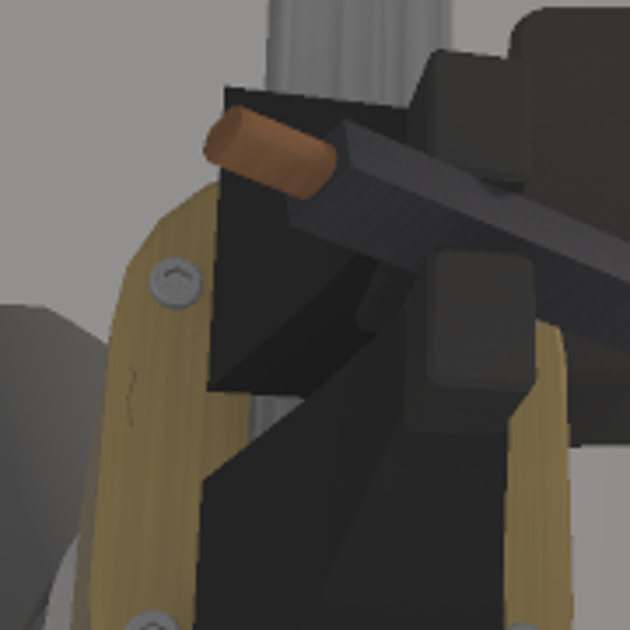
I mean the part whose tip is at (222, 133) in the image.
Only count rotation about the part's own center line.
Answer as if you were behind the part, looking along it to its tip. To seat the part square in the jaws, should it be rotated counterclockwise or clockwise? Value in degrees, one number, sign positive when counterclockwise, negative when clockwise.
15
